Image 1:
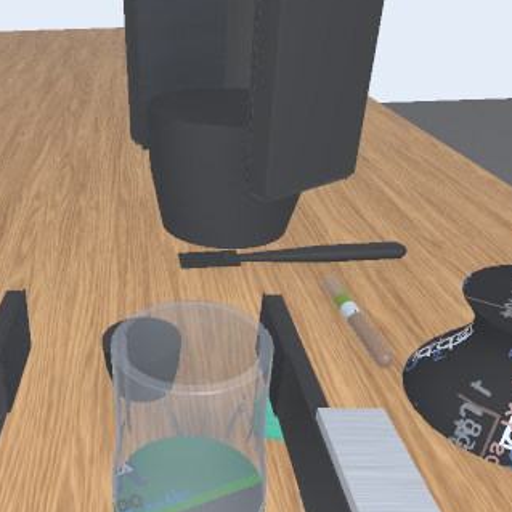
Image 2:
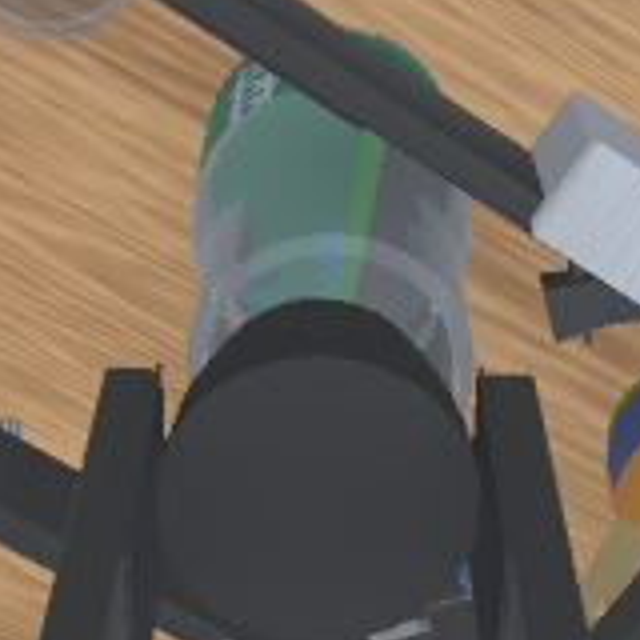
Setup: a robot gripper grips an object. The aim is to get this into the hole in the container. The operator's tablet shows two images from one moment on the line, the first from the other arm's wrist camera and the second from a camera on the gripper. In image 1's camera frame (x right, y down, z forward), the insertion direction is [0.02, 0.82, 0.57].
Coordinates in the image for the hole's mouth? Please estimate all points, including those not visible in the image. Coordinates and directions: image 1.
(191, 341)
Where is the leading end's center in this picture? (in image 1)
(223, 223)
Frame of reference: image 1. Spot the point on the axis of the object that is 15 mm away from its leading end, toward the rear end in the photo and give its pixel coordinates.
(229, 157)
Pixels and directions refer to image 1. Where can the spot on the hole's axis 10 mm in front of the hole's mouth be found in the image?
(192, 306)
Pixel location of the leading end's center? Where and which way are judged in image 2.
(318, 404)
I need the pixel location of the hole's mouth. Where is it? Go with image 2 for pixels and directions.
(330, 369)
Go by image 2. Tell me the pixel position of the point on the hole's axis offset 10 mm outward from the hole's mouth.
(330, 403)
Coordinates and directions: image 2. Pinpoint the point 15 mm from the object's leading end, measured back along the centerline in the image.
(318, 461)
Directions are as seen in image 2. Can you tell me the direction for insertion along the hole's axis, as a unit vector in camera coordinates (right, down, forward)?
[0.00, -0.52, 0.86]
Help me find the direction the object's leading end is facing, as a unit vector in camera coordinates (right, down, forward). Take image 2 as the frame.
[-0.01, -0.48, 0.88]
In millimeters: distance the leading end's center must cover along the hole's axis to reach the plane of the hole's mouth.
28.4 mm
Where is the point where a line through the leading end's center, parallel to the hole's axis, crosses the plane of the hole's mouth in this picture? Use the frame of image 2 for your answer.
(320, 307)
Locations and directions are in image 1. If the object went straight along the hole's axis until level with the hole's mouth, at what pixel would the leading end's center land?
(218, 326)
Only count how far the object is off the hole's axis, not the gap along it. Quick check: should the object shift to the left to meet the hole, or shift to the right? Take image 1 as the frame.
It should shift to the left.
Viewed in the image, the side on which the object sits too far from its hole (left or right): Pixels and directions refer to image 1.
Right
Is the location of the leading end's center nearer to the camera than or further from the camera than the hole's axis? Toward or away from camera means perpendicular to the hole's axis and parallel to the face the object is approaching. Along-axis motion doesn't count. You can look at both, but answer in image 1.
Further
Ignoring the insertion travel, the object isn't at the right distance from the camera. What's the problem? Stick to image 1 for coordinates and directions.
It's too far from the camera.
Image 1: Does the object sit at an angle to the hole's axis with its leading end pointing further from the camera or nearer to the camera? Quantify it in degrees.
1.3° nearer
